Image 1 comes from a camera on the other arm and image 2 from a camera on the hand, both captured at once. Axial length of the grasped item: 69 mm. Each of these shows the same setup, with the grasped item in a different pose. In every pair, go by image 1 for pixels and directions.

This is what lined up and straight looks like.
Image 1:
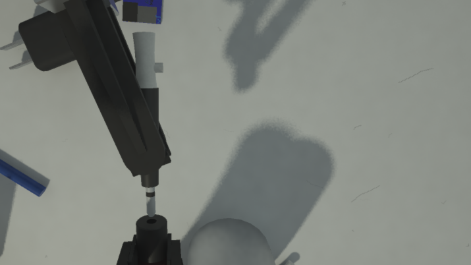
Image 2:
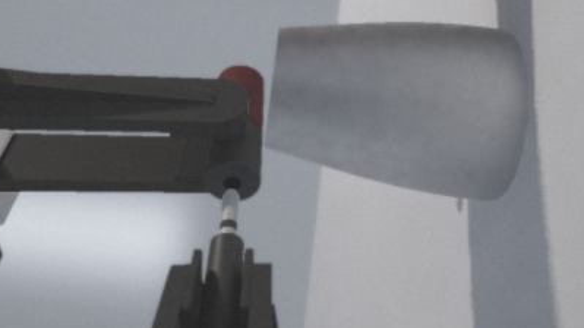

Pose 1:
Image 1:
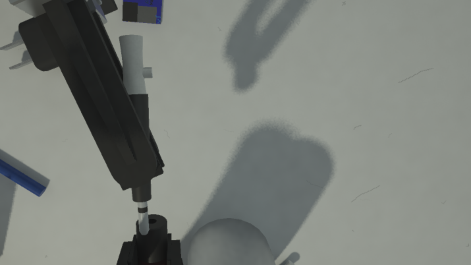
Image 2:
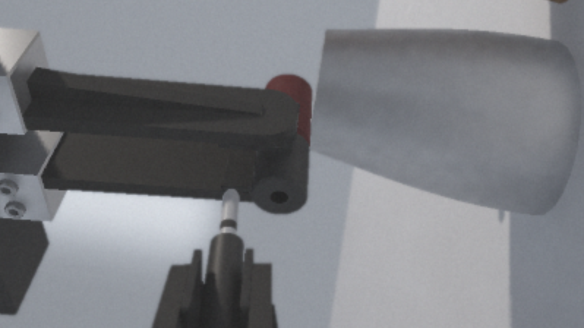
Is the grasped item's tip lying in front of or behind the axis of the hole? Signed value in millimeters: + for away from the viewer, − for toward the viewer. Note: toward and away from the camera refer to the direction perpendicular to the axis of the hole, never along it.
-9.9
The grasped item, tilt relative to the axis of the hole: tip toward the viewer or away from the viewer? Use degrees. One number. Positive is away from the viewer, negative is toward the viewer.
-4
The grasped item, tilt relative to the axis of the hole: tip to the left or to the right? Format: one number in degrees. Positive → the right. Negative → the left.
+1
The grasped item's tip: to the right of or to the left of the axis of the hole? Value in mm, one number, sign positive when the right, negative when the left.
-2.9
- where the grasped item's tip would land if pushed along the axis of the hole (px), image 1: (144, 235)
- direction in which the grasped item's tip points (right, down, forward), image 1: [0.05, 0.99, 0.11]

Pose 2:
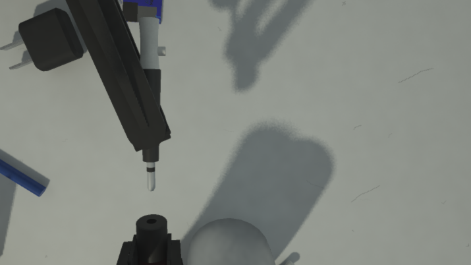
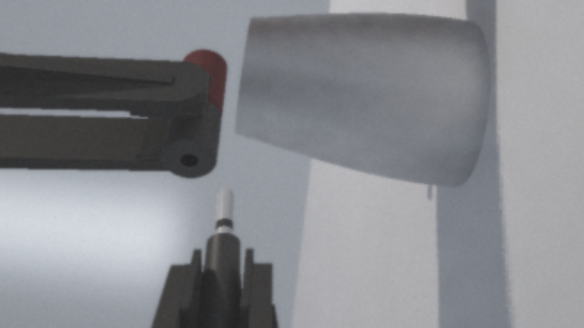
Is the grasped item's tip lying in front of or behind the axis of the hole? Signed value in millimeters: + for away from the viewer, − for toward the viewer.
+9.0
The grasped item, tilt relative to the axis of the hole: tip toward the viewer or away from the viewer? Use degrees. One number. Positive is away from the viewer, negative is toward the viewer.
-2
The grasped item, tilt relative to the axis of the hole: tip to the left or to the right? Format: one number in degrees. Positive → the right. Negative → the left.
-1
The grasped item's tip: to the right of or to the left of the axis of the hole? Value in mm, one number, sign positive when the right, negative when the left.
+0.4
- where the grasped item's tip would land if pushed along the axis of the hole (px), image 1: (152, 210)
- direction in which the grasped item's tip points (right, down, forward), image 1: [0.00, 0.99, 0.15]
